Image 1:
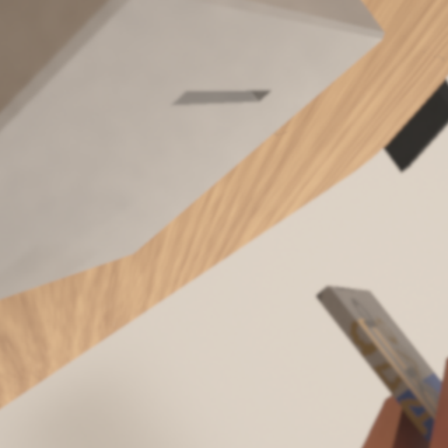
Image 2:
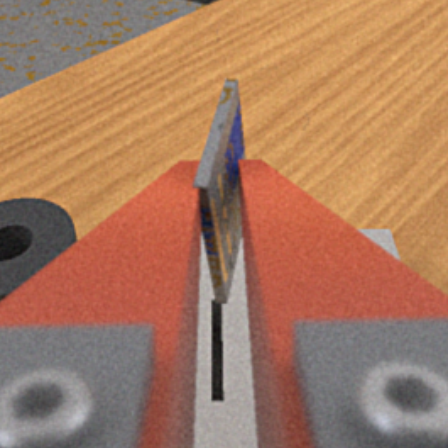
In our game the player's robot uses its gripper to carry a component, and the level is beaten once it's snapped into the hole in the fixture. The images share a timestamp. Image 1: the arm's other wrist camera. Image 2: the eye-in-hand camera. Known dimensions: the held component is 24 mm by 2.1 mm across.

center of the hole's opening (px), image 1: (226, 97)
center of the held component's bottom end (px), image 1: (344, 292)
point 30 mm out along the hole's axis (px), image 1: (370, 291)
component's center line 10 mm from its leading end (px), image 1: (392, 352)
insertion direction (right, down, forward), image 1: [-0.59, -0.80, -0.05]
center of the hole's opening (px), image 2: (217, 346)
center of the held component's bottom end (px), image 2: (234, 247)
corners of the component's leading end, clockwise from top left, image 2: (239, 197), (249, 198), (227, 304), (215, 303)
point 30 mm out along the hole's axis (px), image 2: (214, 249)
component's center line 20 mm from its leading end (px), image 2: (224, 177)
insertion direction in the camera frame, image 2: [0.01, 0.83, 0.56]
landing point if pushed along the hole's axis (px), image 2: (234, 337)
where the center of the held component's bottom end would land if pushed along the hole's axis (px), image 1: (213, 115)
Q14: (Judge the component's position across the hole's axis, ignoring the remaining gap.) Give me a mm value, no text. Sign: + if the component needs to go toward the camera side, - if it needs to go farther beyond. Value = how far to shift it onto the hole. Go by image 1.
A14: 3.4
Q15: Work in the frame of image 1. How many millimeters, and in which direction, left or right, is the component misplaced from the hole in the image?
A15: 2.7 mm, left
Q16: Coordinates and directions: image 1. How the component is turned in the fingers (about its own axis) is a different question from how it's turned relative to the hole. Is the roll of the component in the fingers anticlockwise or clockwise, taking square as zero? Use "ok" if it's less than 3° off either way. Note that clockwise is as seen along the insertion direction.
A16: clockwise
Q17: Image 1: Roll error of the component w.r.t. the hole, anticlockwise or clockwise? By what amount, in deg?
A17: 13° clockwise
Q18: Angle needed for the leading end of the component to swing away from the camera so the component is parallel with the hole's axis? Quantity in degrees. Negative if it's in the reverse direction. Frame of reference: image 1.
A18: -9
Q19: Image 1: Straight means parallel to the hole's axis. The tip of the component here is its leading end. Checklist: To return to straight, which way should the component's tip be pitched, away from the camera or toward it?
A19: The tip should be pitched 9° toward the camera.
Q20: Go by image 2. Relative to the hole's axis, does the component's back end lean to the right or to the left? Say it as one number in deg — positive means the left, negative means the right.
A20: 5
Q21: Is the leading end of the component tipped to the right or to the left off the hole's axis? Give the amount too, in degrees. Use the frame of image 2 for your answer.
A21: 5° right
